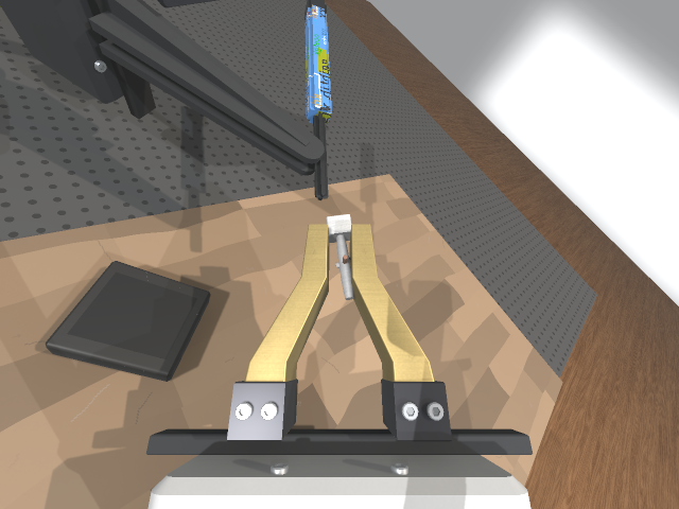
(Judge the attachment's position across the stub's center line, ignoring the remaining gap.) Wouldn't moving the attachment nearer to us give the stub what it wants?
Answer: Yes

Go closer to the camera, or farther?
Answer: Closer.

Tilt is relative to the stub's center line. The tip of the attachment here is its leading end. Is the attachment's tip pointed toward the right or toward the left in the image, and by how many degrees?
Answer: Toward the left, 5°

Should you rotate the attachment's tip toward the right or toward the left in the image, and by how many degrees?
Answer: Toward the right, 5°

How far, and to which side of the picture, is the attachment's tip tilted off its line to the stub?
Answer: 5° to the left

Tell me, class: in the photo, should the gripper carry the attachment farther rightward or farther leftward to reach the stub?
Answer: It should carry it farther leftward.

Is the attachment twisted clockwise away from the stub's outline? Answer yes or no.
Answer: No
